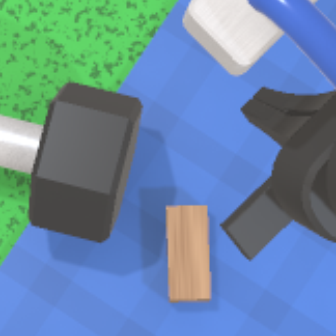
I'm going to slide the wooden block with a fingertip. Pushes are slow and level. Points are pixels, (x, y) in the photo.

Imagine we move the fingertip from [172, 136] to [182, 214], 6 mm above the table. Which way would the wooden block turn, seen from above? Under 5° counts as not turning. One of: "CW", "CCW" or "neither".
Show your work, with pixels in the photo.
In the photo, it goes mostly down.
The center of mass is at [188, 254].
The push's line passes through the center of mass.
Pushing down, through the center of mass, slides it with almost no turn.
Answer: neither
